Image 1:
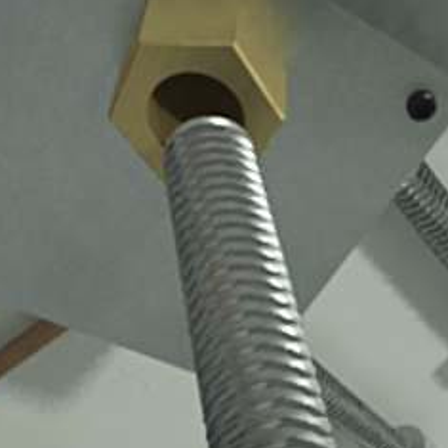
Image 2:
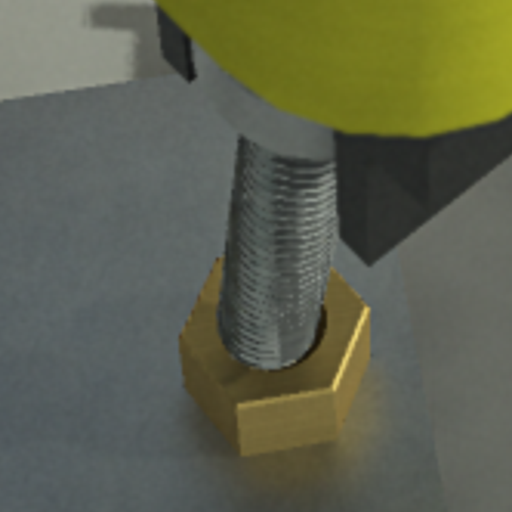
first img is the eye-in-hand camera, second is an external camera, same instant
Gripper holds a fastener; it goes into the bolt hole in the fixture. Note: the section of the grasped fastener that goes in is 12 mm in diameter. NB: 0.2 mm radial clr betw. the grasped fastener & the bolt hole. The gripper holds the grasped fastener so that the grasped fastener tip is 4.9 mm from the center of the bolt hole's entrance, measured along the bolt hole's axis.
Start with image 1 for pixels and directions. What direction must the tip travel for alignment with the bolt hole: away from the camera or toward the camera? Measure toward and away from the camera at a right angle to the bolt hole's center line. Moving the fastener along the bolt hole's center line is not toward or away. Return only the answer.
Toward

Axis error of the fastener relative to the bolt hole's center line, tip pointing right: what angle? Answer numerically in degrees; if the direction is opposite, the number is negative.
-11.1

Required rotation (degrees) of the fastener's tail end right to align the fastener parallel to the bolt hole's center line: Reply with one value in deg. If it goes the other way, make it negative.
-11.1
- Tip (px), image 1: [209, 156]
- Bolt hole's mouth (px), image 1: [196, 119]
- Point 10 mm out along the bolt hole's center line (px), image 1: [189, 165]
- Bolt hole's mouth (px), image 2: [274, 321]
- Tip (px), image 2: [266, 321]
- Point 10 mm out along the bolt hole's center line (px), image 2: [270, 275]
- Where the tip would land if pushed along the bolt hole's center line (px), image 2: [268, 343]
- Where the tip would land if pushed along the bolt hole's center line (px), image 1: [212, 134]

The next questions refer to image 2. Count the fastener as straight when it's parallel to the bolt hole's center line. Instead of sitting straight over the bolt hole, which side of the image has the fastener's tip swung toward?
Left

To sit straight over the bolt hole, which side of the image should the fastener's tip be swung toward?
Right

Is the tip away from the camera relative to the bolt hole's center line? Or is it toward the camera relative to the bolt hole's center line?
Toward

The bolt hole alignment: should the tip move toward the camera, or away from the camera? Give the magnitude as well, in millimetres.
Away, 3 mm
